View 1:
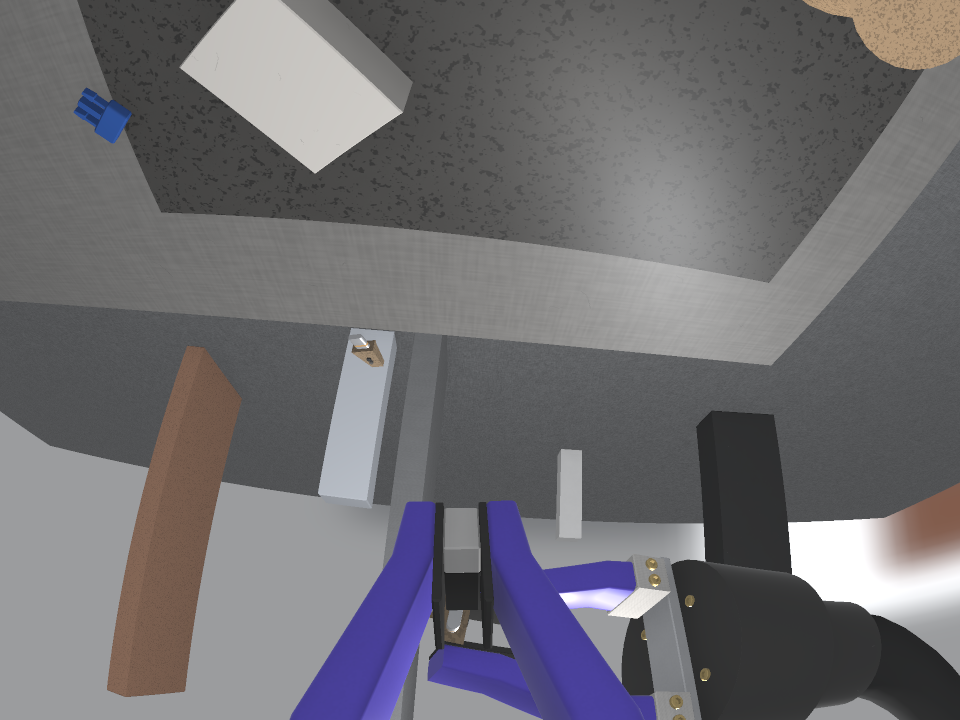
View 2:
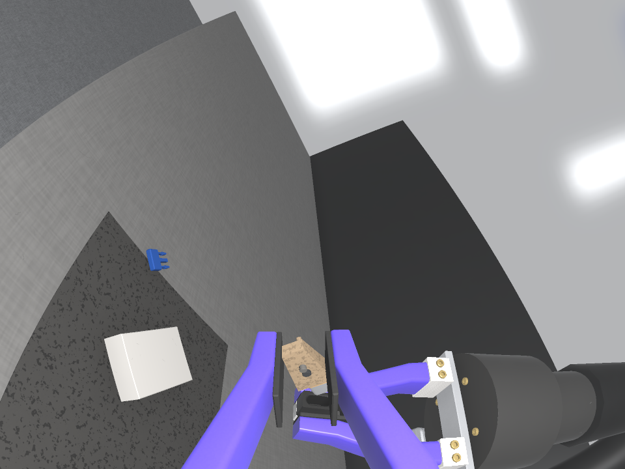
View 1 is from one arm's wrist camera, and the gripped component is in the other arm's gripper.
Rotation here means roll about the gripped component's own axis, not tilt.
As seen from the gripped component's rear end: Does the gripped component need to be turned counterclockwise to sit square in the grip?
no
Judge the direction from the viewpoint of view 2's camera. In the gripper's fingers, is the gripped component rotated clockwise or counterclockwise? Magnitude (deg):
counterclockwise, 7°
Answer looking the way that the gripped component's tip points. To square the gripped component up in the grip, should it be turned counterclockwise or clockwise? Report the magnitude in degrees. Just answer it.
clockwise, 7°
